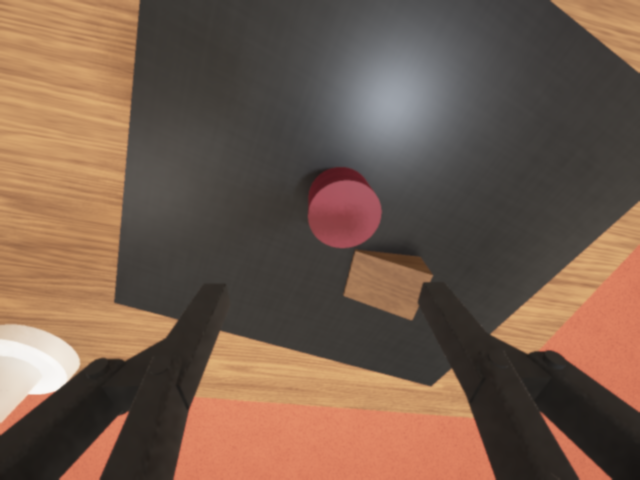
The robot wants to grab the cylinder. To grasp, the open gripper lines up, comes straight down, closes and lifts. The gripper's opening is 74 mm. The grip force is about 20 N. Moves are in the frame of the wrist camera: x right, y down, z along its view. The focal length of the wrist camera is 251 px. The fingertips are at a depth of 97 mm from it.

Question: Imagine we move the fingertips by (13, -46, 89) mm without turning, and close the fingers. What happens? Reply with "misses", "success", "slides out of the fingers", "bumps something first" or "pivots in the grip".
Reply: success

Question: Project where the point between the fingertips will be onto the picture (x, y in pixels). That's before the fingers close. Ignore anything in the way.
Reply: (340, 206)
